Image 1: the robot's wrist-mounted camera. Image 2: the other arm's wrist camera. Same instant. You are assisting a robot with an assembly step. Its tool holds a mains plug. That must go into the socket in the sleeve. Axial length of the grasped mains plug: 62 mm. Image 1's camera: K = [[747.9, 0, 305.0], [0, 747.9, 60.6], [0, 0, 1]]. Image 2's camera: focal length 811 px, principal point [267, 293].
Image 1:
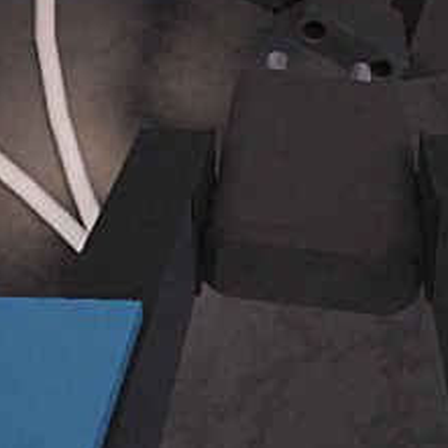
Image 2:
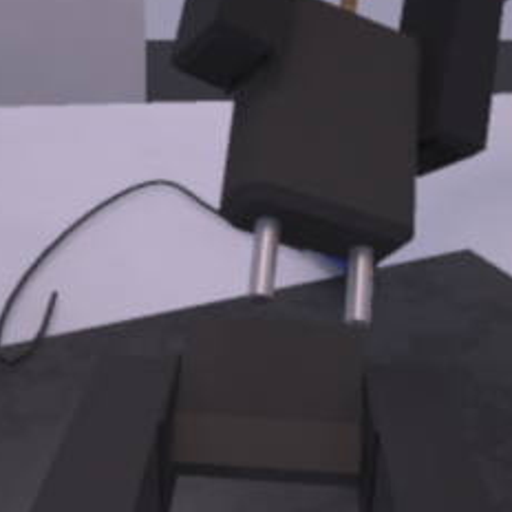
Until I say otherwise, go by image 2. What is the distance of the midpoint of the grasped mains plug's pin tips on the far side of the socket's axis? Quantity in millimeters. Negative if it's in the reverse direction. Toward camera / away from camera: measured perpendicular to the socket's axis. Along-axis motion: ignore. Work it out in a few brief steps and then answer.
Image 2: tip at [309, 314], socket at [275, 331]
Image 1: tip at [318, 64], socket at [348, 51]
Let g be the gap along the axis, d the offset away from image 2's camera, and s the offset to the right in image 2
s ≈ 5.6 mm
In image 2 it looks 3.5 mm out along the axis: 0.92 g - 0.38 d + 0.01 s = 3.5
In image 1 it looks 2.7 mm out along the axis: 0.56 g + 0.67 d - 0.48 s = 2.7
Solving: g = 5.3 mm, d = 3.7 mm
=> 3.7
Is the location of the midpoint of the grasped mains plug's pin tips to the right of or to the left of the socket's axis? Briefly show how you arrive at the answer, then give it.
Tip at [309, 314], socket at [275, 331]
Gap along the axis ≈ 5.2 mm
Pushed straight in, it lands at [308, 342]
Its miss has a component of 33.0 px right
Scale that way ≈ 5.92 px/mm
Offset = 33.0 / 5.92 = 5.6 mm
=> Right
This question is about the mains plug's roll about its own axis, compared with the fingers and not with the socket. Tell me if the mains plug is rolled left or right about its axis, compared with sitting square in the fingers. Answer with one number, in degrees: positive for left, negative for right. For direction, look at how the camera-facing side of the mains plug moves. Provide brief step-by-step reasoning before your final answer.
Across its tip, its midline runs from [248, 298] to [367, 329]
Square in the fingers, that would run from [252, 295] to [362, 331]
So it's rolled about 7° left
=> 7
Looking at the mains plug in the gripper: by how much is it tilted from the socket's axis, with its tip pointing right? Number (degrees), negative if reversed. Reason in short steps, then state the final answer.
Tip at [309, 314]
50 mm back along its center line: [329, 79]
If it were straight, that would be at [322, 85]
The difference has a component of 6.1 px right
At about 5.04 px/mm, that's 6.1 / 5.04 = 1.2 mm
Its back end leans asin(1.2 / 50) = 1° that way, so its tip points left
=> -1
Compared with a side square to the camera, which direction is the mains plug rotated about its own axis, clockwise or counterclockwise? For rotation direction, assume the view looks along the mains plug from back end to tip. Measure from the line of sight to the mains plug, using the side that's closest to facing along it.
Counterclockwise
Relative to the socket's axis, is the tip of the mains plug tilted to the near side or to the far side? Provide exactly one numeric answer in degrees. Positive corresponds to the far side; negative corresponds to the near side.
2
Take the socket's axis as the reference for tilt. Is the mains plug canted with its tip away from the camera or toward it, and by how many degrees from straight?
Tip away from the camera, 2°
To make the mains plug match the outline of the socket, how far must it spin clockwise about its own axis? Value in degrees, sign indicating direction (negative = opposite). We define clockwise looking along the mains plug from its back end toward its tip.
25
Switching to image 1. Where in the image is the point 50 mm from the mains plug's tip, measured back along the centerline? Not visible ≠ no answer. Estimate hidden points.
[314, 222]
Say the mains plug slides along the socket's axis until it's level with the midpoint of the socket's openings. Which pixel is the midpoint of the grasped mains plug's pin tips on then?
[319, 51]
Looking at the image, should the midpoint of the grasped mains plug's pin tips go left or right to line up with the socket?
Right
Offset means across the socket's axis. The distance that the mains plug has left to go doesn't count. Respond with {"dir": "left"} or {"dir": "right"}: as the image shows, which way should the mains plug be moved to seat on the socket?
{"dir": "right"}
